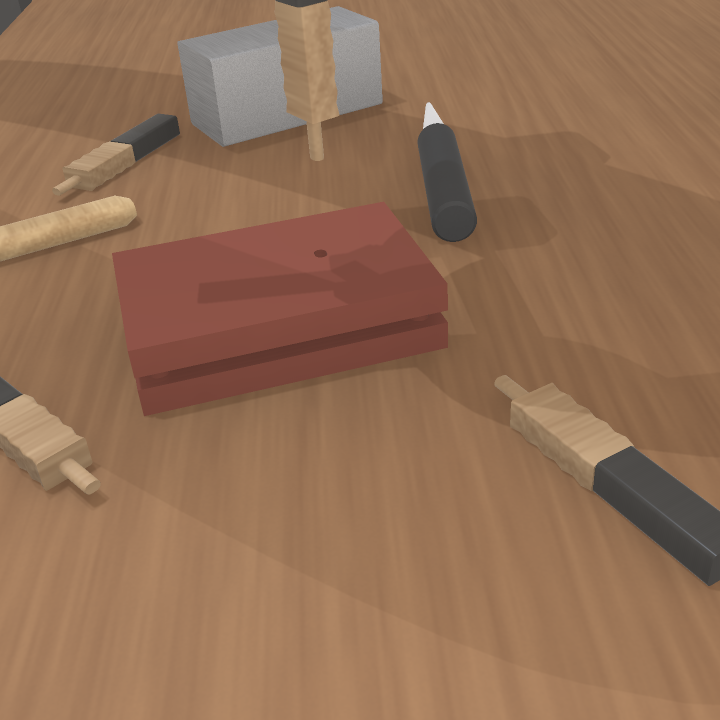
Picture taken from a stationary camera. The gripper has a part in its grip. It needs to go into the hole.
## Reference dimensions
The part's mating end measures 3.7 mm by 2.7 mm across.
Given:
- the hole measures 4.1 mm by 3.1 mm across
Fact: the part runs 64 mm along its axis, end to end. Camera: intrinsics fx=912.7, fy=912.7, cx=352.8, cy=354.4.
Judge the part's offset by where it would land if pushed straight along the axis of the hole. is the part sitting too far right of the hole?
yes
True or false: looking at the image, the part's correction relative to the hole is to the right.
False
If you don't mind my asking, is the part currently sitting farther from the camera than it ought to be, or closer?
closer
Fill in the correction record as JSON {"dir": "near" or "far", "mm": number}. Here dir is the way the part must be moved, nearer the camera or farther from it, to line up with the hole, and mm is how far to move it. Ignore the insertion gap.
{"dir": "far", "mm": 1.7}
